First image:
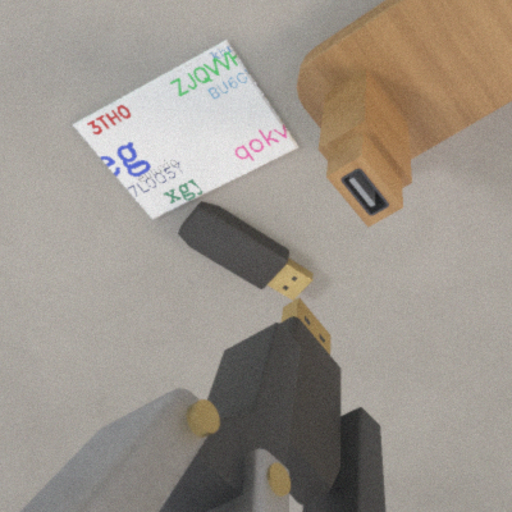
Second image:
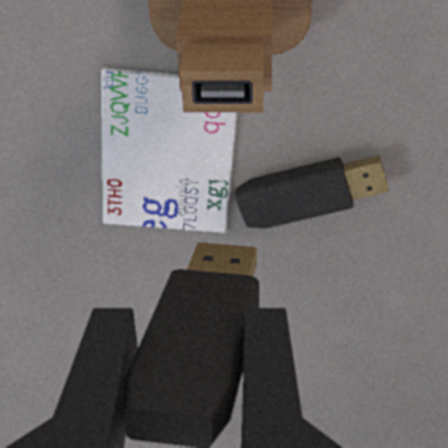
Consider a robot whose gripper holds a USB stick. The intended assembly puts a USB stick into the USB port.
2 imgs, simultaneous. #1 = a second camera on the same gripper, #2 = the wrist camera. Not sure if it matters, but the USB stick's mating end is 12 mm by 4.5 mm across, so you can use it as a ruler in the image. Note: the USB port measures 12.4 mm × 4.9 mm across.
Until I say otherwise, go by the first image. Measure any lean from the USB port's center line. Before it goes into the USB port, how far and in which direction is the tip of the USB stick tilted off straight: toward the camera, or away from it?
11° away from the camera
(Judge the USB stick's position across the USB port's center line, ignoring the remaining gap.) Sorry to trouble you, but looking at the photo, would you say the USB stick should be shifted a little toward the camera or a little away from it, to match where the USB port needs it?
toward
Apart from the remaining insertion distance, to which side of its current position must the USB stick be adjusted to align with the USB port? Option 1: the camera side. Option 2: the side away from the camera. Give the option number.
1
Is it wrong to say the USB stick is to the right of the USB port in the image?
Yes
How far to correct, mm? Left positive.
-11 mm
